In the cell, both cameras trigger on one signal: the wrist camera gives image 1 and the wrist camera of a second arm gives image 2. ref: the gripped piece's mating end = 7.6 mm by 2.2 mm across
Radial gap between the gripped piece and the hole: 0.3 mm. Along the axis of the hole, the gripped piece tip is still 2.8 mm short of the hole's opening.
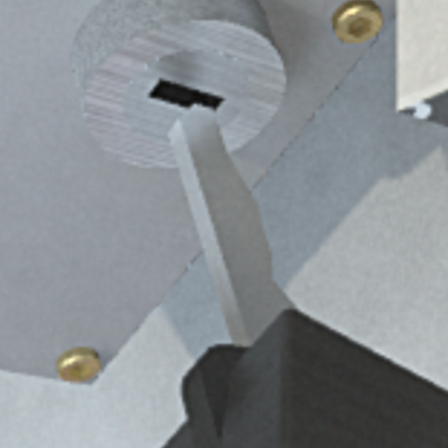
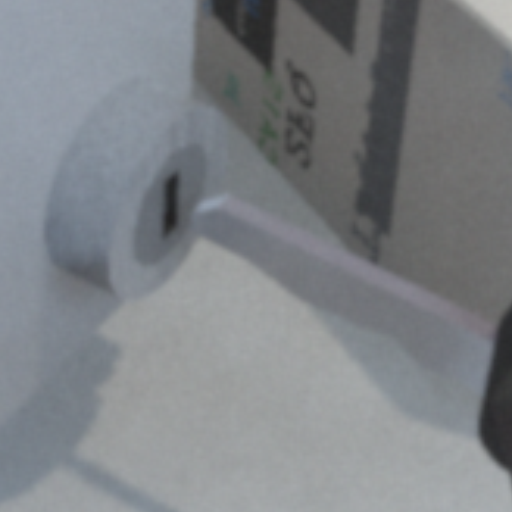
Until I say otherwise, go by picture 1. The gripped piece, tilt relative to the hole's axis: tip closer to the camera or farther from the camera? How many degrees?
1° closer
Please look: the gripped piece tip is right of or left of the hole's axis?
right
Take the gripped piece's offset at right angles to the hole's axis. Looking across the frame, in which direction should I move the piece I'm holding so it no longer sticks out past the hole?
To the left.
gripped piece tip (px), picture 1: (197, 113)
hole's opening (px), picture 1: (186, 97)
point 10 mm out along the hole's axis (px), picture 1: (207, 165)
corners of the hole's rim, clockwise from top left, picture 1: (160, 78), (225, 98), (211, 115), (146, 96)
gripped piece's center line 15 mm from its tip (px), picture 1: (232, 220)
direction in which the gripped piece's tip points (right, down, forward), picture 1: [-0.31, -0.70, 0.65]
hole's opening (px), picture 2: (170, 204)
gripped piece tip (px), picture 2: (196, 216)
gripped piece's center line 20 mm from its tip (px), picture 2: (371, 303)
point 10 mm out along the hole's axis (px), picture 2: (254, 245)
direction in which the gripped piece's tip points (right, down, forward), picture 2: [-0.79, -0.36, 0.50]
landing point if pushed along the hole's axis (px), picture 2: (172, 205)
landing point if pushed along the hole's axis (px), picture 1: (191, 95)
